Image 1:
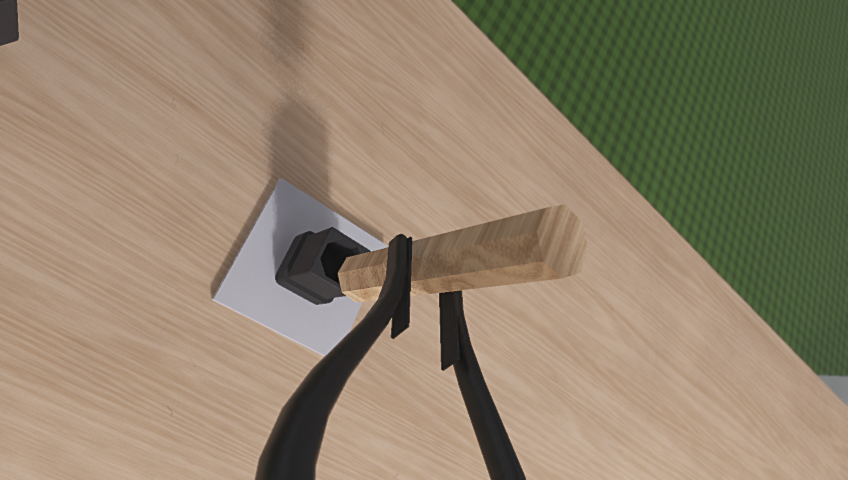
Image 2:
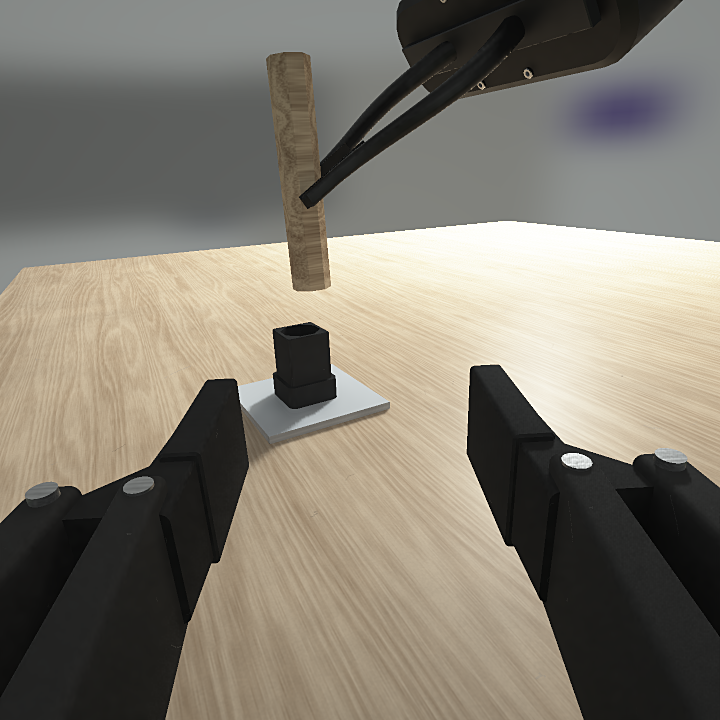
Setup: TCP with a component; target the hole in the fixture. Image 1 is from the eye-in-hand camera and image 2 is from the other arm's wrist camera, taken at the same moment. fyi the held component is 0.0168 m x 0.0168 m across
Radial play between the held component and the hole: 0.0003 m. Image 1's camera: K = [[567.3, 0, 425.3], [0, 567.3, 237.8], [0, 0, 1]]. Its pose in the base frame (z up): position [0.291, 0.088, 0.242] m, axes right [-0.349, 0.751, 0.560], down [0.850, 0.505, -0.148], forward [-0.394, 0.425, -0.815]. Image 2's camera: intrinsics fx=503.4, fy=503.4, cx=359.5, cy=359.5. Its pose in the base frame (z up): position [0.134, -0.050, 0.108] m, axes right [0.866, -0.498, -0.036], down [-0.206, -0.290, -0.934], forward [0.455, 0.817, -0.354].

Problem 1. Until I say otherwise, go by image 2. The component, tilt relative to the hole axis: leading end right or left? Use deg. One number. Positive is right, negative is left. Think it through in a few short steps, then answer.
Leading end at (312, 287)
50 mm back along its center line: (300, 175)
If it were straight, that would be at (304, 175)
The difference has a component of 3.7 px left
At about 2.29 px/mm, that's 3.7 / 2.29 = 1.6 mm
Its tail end leans asin(1.6 / 50) = 2° that way, so its leading end points right
=> 2
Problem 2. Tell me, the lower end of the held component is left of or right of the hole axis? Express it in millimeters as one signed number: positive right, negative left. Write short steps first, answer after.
Leading end at (312, 287), hole at (300, 330)
Gap along the axis ≈ 19.0 mm
Pushed straight in, it lands at (314, 326)
Its miss has a component of 14.9 px right
Scale that way ≈ 2.09 px/mm
Offset = 14.9 / 2.09 = 7.1 mm
=> 7.1
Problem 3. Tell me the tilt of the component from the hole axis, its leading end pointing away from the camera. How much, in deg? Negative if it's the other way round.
-1
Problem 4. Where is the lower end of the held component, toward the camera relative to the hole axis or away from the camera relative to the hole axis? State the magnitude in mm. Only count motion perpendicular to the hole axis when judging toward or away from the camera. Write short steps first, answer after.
Image 2: leading end at (312, 287), hole at (300, 330)
Image 1: leading end at (359, 278), hole at (342, 261)
Let g be the gap along the axis, d the offset away from image 2's camera, and s the offset to the right in image 2
s ≈ 7.1 mm
In image 2 it looks 19.7 mm out along the axis: 0.96 g + 0.29 d = 19.7
In image 1 it looks 7.7 mm across the axis (down is positive): 0.91 d + 0.41 s = 7.7
Solving: g = 18.9 mm, d = 5.3 mm
=> away, 5.3 mm
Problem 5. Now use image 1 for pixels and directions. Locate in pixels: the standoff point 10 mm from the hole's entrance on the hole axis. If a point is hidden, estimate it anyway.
(353, 258)
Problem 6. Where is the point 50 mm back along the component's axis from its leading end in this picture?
(443, 262)
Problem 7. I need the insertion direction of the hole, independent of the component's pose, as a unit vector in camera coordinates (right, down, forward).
[-0.56, 0.15, 0.82]
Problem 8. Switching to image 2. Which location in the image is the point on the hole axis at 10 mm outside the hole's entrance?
(298, 309)
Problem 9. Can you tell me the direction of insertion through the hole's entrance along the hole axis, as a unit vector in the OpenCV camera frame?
[0.04, 0.93, 0.35]
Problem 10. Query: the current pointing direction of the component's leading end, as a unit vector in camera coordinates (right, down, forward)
[0.07, 0.94, 0.34]
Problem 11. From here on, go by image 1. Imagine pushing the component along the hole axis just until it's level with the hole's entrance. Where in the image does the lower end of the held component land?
(337, 282)
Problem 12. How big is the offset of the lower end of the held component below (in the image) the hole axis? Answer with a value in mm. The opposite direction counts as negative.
7.9
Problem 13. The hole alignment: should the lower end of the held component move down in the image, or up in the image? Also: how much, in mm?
up, 7.9 mm
